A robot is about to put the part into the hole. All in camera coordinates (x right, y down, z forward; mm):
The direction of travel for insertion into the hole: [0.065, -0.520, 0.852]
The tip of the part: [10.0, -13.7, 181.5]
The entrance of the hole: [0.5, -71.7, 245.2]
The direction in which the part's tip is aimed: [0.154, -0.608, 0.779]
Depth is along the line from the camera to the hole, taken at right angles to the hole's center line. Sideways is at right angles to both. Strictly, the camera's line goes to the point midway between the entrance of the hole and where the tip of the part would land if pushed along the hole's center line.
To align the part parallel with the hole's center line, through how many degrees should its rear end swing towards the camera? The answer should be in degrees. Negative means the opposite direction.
+7
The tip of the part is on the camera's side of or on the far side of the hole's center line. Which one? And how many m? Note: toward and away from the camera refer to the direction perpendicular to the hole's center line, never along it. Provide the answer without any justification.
far side, 0.0147 m
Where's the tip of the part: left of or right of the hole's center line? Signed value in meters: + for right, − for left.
+0.0166
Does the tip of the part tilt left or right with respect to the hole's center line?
right
